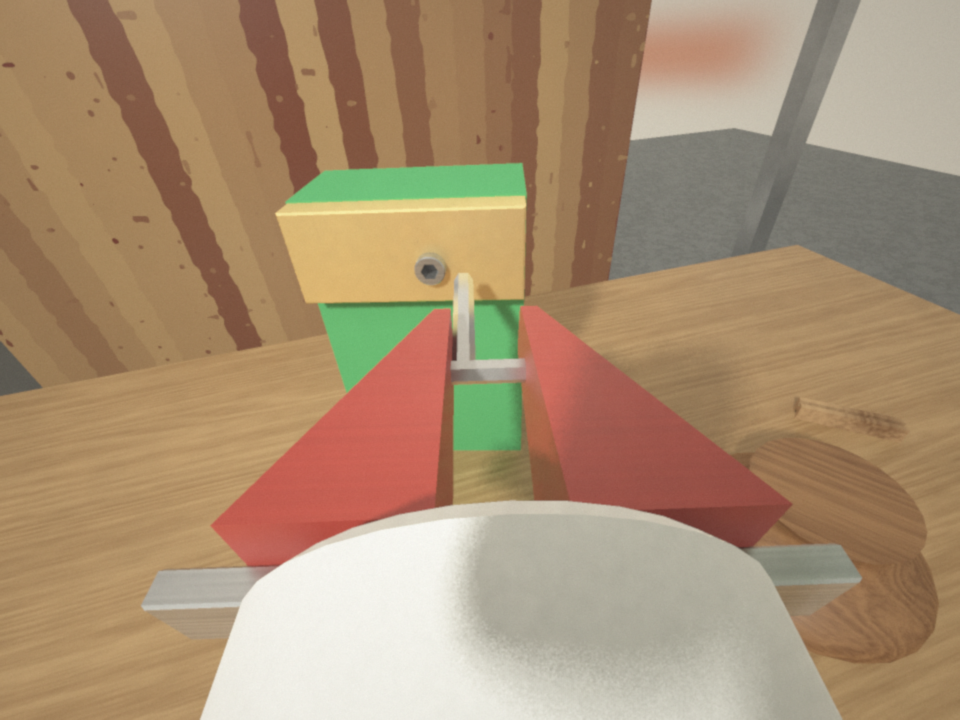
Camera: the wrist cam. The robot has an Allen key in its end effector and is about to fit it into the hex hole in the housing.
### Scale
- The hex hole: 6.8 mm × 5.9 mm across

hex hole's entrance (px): (429, 271)
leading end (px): (463, 279)
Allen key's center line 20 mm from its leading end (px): (463, 313)
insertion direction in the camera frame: [0.04, -0.61, 0.79]
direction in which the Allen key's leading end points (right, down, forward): [-0.03, -0.67, 0.74]
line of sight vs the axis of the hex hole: 28 degrees
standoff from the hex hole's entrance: 10.6 mm
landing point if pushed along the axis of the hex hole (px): (465, 266)
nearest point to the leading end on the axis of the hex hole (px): (425, 285)

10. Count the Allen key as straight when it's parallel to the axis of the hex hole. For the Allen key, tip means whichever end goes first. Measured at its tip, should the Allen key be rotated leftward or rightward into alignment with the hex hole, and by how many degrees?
Rightward, 5°

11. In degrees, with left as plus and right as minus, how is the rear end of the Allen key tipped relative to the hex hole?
-5°

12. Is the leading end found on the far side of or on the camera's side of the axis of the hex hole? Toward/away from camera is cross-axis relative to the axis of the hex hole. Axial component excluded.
camera's side

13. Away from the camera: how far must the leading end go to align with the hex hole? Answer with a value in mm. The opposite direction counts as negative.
5.9

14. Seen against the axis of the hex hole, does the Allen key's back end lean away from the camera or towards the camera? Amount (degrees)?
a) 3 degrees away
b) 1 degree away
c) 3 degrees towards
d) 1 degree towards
a

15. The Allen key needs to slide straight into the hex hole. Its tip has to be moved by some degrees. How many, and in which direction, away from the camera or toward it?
3 degrees, away from the camera.

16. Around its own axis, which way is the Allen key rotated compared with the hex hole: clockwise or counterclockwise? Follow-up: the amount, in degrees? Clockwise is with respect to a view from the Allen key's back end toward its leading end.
2 degrees clockwise
